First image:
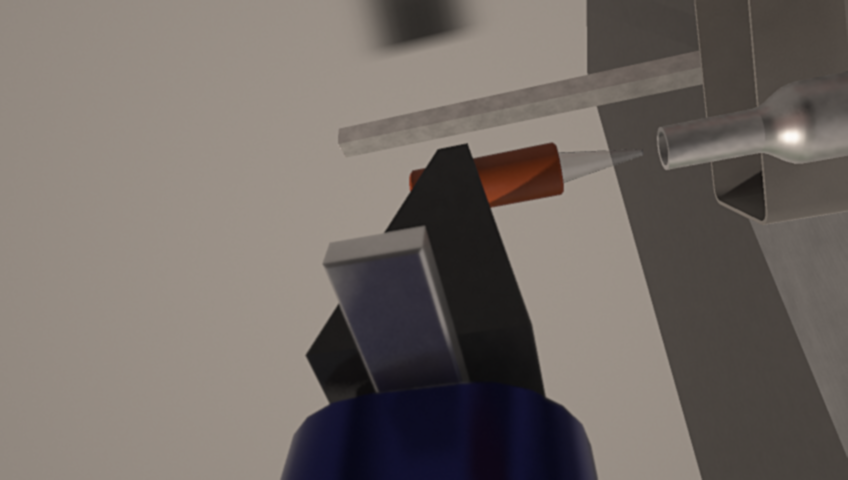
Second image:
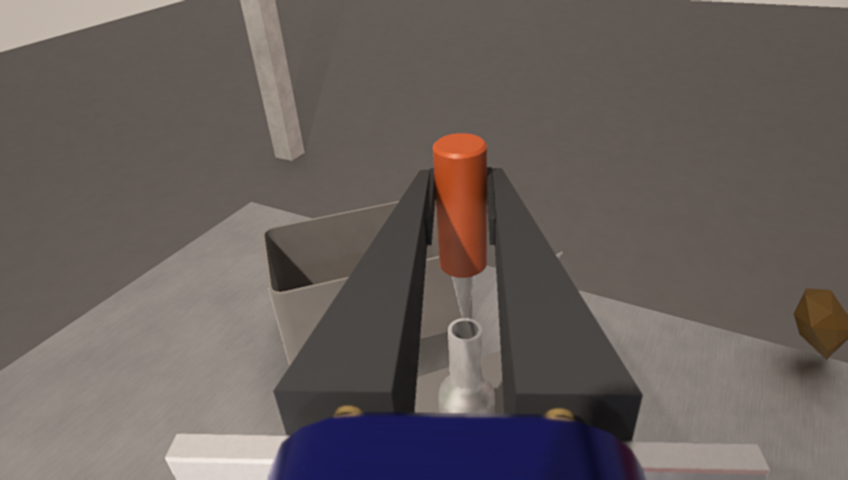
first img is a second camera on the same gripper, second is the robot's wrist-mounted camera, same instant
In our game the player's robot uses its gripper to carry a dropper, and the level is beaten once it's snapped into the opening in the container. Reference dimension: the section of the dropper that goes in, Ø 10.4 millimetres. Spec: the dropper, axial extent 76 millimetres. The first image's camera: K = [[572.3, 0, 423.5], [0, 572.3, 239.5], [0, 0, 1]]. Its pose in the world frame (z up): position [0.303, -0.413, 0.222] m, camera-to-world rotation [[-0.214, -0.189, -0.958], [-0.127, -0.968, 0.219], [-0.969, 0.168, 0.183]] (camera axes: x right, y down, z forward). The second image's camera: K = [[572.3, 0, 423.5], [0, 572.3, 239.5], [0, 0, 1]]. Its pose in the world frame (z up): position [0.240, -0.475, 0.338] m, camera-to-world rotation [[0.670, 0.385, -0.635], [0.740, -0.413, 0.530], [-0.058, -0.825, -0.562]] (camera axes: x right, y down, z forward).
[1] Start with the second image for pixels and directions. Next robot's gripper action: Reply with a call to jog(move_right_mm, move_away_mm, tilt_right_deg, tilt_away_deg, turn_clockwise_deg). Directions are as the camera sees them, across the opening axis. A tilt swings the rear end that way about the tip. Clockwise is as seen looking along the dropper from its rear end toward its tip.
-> jog(0.0, -0.2, 0, 0, 0)
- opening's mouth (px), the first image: (663, 148)
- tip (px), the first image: (642, 152)
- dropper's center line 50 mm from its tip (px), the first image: (488, 181)
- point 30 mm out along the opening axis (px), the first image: (567, 166)
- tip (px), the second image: (464, 317)
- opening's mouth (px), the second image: (464, 329)
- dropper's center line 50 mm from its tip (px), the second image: (461, 211)
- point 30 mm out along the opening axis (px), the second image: (463, 270)
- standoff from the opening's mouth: 6.3 mm
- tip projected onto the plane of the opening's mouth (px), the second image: (464, 329)
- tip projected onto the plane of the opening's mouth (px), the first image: (663, 148)

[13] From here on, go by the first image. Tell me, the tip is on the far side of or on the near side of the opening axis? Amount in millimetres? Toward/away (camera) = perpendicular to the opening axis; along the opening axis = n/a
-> far side, 0.1 mm

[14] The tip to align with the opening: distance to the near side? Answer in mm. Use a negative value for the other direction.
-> +0.1
